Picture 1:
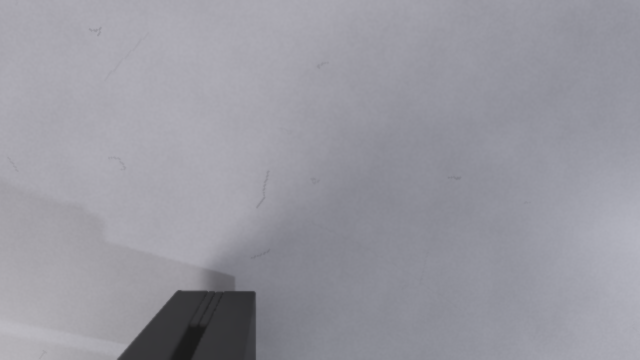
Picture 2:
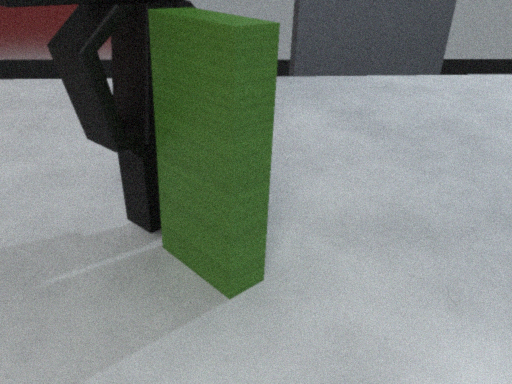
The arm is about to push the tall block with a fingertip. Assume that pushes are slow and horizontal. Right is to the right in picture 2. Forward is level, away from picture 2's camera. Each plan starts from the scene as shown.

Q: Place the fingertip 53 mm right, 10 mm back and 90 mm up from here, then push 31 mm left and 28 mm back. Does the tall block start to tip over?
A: Yes

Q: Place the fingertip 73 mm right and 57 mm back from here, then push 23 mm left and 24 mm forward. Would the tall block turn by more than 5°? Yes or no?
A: Yes
